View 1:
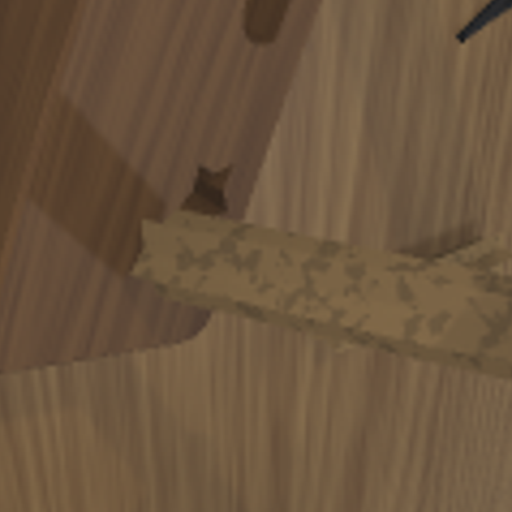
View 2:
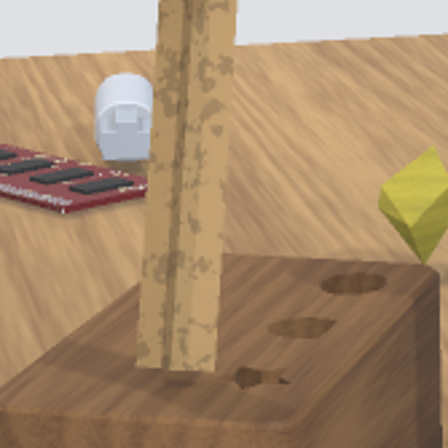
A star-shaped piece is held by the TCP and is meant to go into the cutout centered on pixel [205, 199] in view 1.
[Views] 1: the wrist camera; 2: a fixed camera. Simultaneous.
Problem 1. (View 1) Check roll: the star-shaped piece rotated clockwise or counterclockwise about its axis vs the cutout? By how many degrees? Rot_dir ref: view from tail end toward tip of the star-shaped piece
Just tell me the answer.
counterclockwise, 9°
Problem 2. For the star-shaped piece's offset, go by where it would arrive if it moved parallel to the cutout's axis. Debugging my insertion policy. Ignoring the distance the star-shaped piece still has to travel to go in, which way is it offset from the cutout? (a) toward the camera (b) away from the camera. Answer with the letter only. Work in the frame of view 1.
a
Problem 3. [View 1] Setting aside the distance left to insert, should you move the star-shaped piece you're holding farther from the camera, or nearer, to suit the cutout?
Farther
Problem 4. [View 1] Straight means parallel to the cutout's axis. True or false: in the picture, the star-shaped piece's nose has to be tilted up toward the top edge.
True
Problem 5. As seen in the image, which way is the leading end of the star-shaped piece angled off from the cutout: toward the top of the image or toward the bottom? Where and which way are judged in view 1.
bottom
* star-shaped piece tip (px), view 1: (159, 251)
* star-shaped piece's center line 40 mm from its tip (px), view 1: (448, 315)
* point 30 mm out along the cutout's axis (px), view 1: (393, 300)
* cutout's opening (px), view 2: (254, 377)
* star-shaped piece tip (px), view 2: (177, 368)
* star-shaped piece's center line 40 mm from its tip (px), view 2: (195, 80)
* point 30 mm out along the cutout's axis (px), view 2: (248, 166)
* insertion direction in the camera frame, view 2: [0.04, 0.98, 0.17]
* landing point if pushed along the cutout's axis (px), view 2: (177, 384)
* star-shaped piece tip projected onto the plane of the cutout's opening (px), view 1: (146, 243)
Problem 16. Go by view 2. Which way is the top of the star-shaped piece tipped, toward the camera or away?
away
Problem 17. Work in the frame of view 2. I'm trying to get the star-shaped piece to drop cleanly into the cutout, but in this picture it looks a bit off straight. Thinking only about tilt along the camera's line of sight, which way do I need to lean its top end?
Toward the camera
